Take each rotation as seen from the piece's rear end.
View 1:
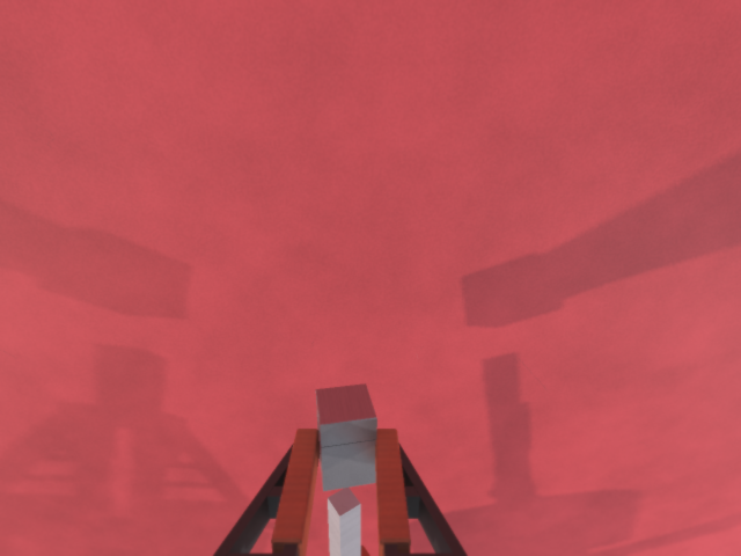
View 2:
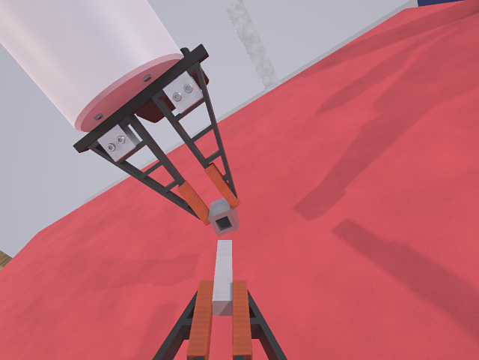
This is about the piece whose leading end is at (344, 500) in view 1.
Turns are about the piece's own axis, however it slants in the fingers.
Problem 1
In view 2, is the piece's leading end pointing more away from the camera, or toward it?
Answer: away
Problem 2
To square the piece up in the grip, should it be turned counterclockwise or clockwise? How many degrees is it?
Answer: 0°
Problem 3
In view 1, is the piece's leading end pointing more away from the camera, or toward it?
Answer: toward
